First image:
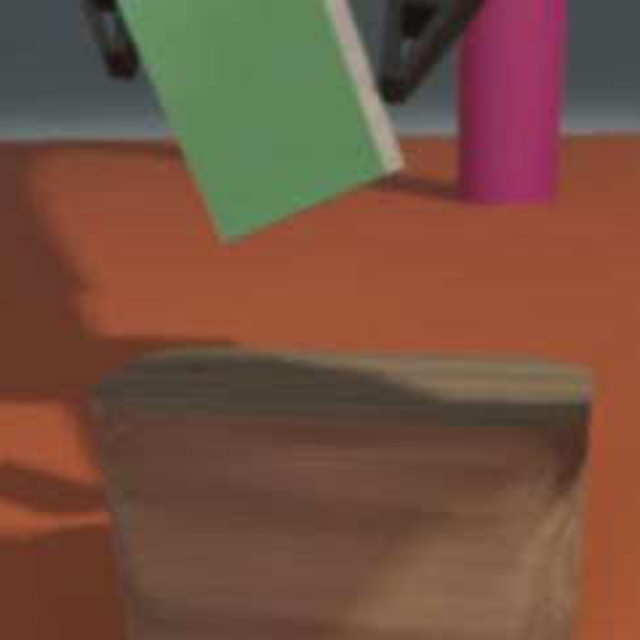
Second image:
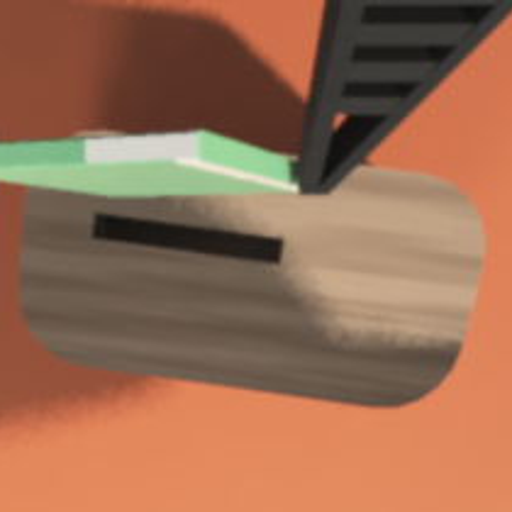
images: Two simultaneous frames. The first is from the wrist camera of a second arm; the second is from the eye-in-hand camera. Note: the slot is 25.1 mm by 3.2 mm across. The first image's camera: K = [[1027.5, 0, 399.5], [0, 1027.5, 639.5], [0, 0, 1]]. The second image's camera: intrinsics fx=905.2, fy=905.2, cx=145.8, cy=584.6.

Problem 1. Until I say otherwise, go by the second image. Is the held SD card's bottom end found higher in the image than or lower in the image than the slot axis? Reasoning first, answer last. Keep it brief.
Leading end at (212, 183), slot at (187, 238)
Gap along the axis ≈ 18.6 mm
Pushed straight in, it lands at (216, 191)
Its miss has a component of 46.8 px toward the top of the picture
Scale that way ≈ 8.3 px/mm
Offset = 46.8 / 8.3 = 5.6 mm
Answer: Higher
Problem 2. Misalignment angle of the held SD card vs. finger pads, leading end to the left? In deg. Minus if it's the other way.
-26
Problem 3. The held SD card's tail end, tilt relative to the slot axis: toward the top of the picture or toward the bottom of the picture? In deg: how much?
2° up
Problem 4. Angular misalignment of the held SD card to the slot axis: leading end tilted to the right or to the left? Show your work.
Leading end at (212, 183)
30 mm back along its center line: (73, 155)
If it were straight, that would be at (203, 163)
The difference has a component of 132.4 px to the left
At about 12.4 px/mm, that's 132.4 / 12.4 = 10.7 mm
Its tail end leans asin(10.7 / 30) = 21° that way, so its leading end points to the right
Answer: Right
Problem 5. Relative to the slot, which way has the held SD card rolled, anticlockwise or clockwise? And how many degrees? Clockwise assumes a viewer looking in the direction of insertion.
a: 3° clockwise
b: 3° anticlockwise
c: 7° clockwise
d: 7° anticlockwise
d
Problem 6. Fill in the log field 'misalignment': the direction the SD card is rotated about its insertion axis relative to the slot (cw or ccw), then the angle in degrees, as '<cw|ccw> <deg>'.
ccw 7
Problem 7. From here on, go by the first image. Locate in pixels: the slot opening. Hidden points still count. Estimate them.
(287, 371)
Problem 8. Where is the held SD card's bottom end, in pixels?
(313, 206)
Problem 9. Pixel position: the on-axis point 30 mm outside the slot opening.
(269, 104)
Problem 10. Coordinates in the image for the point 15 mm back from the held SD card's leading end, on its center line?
(261, 76)
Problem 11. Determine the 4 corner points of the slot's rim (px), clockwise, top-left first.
(188, 370), (197, 364), (386, 371), (381, 378)
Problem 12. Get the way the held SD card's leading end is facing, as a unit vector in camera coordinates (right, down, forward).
[0.37, 0.83, 0.42]
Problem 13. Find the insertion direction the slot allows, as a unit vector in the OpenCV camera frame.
[0.01, 0.87, 0.49]
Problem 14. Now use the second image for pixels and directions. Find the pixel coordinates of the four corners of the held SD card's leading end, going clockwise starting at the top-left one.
(116, 177), (320, 169), (318, 191), (116, 196)
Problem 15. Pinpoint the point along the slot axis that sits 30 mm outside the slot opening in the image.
(172, 239)
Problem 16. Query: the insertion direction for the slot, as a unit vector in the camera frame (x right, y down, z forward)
[0.09, -0.36, 0.93]
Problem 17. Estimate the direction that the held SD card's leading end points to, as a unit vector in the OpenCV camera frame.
[0.44, -0.30, 0.85]
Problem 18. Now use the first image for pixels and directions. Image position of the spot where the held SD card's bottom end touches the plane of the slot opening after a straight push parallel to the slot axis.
(321, 359)
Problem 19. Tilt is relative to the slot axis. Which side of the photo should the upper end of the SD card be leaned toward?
The right.
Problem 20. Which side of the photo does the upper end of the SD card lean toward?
The left.
